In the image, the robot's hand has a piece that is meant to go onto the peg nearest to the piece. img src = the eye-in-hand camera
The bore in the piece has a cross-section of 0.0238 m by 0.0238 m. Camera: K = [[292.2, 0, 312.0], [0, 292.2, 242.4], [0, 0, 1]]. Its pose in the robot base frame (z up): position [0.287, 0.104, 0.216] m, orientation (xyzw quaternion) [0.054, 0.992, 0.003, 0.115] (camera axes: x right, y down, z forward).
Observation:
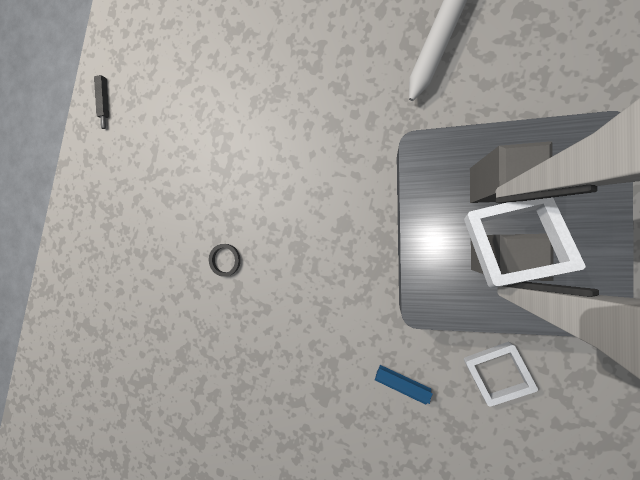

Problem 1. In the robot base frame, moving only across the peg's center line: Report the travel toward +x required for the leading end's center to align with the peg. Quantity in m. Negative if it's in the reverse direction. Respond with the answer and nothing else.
-0.0072
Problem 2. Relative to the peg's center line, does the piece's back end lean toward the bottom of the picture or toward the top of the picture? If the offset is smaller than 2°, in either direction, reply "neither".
up
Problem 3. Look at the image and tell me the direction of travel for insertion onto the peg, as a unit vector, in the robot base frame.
[0.00, 0.00, -1.00]
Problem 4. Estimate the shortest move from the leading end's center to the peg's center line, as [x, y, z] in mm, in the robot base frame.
[-7.2, 7.3, 0.0]
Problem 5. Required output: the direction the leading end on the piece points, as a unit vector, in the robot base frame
[0.01, 0.28, -0.96]
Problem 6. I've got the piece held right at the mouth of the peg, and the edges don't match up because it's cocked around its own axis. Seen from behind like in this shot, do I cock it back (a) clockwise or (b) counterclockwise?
a
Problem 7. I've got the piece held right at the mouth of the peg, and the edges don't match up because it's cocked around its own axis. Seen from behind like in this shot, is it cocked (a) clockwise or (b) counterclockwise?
b
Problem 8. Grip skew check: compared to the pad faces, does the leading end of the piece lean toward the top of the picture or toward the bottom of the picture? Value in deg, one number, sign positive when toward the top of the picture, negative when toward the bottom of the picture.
-15
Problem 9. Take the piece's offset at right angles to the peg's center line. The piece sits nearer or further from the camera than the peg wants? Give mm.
Nearer, 8.5 mm.
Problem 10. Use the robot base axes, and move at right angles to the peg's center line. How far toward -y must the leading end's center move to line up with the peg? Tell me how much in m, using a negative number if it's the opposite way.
-0.0073
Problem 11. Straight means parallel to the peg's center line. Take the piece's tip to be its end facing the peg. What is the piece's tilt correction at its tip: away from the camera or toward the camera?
The tip needs 3° toward the camera.
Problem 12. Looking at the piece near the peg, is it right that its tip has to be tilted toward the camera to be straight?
Yes
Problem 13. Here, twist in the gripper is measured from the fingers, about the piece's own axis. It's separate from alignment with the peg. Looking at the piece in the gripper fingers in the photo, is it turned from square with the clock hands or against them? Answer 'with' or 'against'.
against
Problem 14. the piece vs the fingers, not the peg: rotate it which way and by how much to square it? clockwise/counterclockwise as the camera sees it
clockwise, 13°
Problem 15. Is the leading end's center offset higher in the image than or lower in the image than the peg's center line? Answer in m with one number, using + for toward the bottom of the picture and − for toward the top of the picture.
-0.0057
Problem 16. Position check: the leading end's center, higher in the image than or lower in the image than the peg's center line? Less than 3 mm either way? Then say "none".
higher
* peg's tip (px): [528, 257]
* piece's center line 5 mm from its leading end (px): [521, 239]
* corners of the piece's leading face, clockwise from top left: [463, 217], [542, 198], [576, 271], [488, 288]
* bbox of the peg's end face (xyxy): [506, 238, 550, 276]
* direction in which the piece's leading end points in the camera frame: [0.24, 0.26, 0.94]
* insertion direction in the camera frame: [0.23, -0.02, 0.97]
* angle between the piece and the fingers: 42°
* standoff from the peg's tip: 0.0078 m
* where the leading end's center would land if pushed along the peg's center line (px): [508, 242]
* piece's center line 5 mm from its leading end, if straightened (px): [521, 243]
